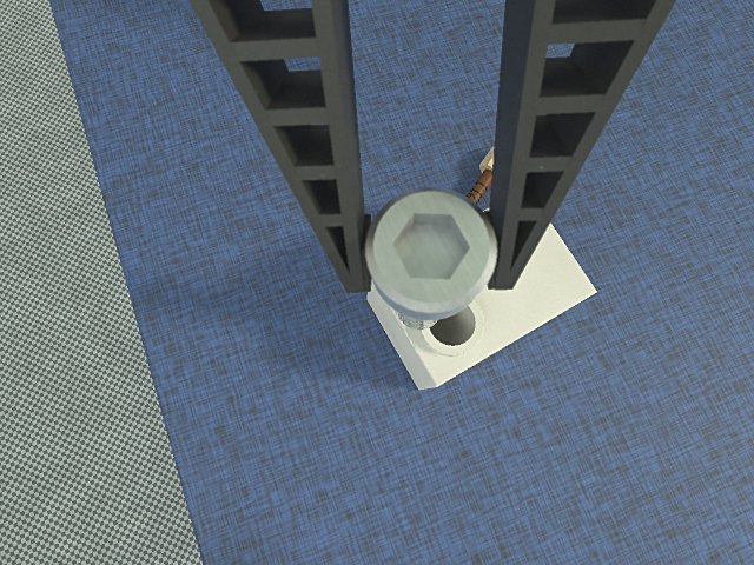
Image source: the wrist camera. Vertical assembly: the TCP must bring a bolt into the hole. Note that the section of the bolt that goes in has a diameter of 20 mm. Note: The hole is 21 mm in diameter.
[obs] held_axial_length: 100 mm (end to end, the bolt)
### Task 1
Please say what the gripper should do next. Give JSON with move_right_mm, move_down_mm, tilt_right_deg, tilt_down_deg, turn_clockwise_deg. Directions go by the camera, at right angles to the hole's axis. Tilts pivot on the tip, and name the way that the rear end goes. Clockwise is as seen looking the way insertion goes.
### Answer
{"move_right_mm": 15.2, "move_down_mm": 5.3, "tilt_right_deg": 5, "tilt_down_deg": -2, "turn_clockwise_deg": 0}
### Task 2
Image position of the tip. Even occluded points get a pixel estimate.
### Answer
x=419, y=307
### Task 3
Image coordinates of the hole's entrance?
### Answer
x=452, y=322
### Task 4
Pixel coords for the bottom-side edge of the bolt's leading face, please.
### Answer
x=419, y=328
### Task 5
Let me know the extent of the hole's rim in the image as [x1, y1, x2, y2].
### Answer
[428, 298, 475, 345]
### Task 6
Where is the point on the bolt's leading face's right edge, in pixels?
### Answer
x=440, y=307
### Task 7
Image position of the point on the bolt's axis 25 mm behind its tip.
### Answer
x=420, y=298
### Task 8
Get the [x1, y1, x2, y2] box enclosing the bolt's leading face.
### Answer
[398, 287, 439, 328]
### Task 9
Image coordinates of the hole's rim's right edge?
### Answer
x=475, y=322
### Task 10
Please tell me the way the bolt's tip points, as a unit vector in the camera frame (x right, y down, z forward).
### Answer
[0.06, 0.19, 0.98]
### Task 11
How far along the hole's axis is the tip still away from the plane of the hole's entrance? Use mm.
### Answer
Can't tell exactly from nearly end-on: about 0 to 20 mm. A look from the side would settle it.
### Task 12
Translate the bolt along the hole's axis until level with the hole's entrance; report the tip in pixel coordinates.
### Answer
x=417, y=310
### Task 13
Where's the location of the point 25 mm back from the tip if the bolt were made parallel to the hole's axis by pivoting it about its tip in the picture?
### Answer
x=427, y=295
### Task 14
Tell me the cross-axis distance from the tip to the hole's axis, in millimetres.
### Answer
16.1 mm
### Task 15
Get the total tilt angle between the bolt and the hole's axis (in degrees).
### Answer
6°
